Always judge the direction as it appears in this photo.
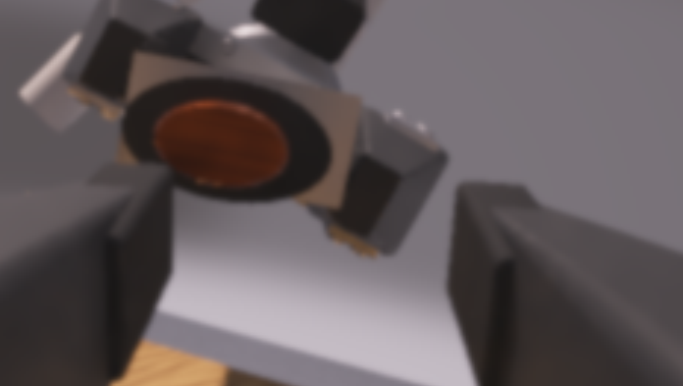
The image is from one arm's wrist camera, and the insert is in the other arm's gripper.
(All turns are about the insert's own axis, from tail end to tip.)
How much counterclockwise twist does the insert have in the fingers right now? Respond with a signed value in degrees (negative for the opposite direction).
18
